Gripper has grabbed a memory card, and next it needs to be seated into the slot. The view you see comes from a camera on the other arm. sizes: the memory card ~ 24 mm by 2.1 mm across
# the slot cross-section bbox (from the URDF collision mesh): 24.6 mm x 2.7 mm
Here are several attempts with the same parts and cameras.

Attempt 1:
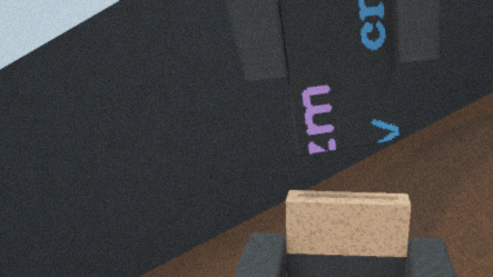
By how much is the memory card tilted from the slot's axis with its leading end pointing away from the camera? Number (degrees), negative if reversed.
-3
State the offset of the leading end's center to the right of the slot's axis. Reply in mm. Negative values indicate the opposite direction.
-0.2
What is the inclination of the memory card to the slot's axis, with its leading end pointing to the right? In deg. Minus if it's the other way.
7
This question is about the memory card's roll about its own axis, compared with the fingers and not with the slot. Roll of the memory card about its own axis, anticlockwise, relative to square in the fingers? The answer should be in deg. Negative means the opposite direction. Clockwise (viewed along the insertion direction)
8
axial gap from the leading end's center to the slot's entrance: 12.7 mm

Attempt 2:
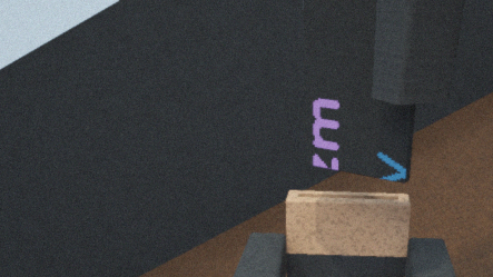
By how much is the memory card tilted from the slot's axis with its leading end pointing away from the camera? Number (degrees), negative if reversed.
0
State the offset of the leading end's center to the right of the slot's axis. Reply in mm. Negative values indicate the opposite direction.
1.3
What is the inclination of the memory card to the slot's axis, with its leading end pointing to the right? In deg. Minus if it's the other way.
0
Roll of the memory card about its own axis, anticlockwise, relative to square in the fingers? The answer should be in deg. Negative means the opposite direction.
30
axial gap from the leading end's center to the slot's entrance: 11.1 mm

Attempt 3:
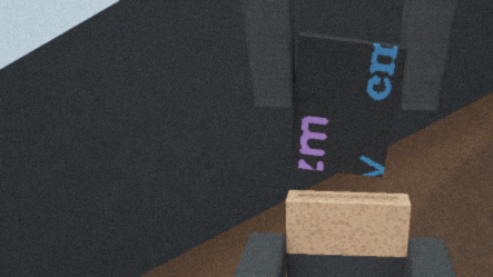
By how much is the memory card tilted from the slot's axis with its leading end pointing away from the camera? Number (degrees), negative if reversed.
11
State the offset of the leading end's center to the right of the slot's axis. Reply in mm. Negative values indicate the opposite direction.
-3.2
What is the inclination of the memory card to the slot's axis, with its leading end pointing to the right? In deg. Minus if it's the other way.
-6
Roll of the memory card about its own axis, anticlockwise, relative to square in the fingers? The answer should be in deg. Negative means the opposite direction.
-1
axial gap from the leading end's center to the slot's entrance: 3.3 mm

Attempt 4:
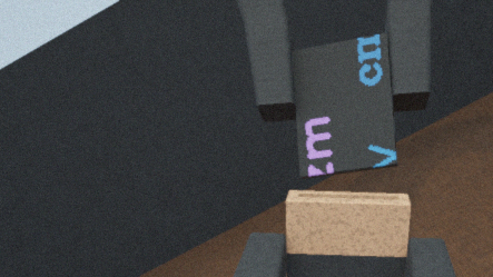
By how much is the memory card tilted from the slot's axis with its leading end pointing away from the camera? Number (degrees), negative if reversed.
-32
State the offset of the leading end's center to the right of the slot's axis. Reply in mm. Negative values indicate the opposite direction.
-0.2
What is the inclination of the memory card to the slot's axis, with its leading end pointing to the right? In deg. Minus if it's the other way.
6
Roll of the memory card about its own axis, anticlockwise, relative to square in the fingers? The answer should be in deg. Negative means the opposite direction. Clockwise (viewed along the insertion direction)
-12
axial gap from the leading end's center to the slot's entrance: 5.5 mm

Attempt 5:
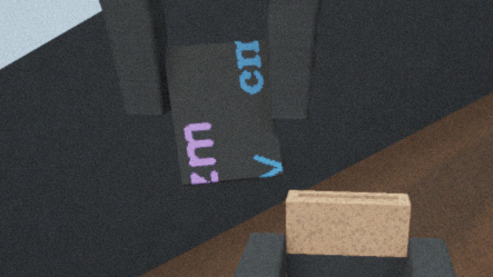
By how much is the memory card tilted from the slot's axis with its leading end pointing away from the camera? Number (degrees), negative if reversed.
-24
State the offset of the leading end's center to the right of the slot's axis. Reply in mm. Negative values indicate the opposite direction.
-27.8
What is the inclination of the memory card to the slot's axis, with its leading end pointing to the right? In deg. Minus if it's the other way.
6
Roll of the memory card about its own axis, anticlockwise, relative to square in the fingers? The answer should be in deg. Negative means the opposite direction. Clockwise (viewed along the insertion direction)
9
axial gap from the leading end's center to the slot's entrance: 3.0 mm

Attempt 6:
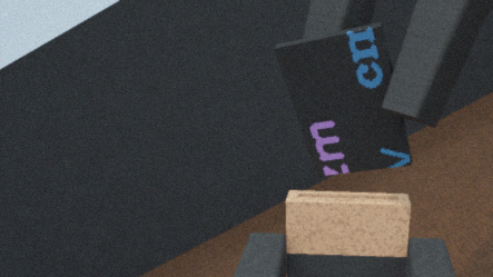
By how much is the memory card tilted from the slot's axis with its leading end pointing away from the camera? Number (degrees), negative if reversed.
13
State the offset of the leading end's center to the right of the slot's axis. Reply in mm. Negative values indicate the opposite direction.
3.5
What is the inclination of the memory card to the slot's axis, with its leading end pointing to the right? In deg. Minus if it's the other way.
16
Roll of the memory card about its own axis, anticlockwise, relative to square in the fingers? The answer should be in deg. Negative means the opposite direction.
25
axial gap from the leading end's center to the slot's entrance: 6.1 mm

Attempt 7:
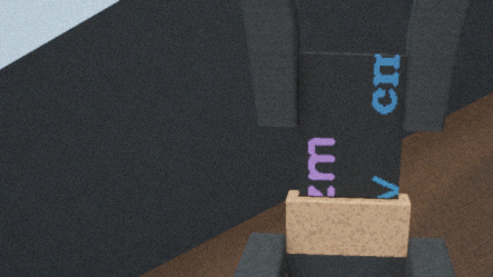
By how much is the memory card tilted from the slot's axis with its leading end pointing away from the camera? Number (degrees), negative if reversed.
0
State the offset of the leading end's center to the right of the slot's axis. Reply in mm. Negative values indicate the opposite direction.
0.0
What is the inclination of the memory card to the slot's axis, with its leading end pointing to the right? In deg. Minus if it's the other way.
0
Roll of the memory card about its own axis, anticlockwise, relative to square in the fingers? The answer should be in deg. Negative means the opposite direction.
0
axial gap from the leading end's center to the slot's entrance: 0.2 mm

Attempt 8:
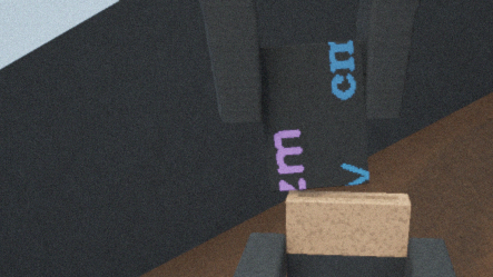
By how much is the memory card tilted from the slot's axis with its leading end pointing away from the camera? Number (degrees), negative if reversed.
-8
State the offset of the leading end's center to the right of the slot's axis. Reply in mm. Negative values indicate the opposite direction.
-7.0
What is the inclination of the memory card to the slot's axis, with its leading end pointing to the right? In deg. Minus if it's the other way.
6
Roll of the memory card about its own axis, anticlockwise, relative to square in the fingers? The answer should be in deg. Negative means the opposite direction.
-11
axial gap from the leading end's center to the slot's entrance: 1.7 mm
